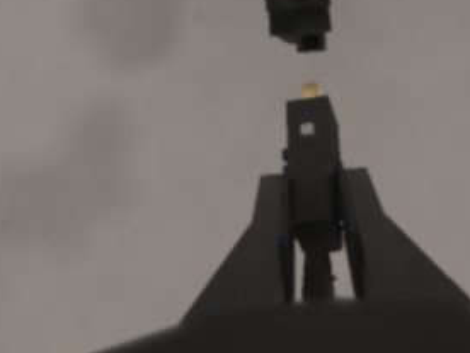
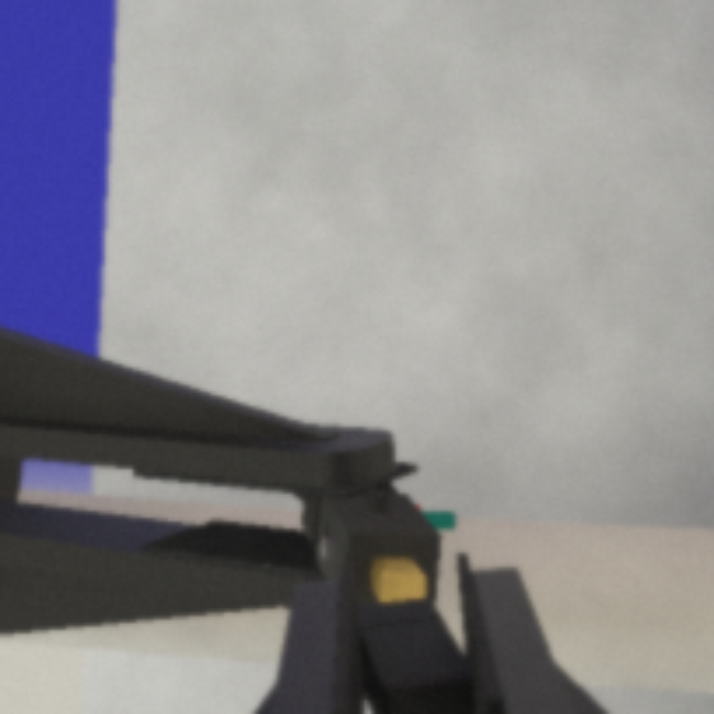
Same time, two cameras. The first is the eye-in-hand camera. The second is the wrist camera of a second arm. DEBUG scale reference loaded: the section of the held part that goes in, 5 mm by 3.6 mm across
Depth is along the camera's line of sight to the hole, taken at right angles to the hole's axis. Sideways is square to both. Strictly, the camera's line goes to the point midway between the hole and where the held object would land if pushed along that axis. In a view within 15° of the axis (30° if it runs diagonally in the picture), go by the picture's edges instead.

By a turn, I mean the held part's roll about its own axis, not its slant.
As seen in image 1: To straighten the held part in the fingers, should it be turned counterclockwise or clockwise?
clockwise
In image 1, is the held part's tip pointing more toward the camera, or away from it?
away
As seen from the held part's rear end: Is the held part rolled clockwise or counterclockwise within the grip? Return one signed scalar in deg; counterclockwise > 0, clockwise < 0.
10
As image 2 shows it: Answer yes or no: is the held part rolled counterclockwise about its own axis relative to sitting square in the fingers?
no
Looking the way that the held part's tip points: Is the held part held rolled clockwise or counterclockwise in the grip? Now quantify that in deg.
counterclockwise, 10°
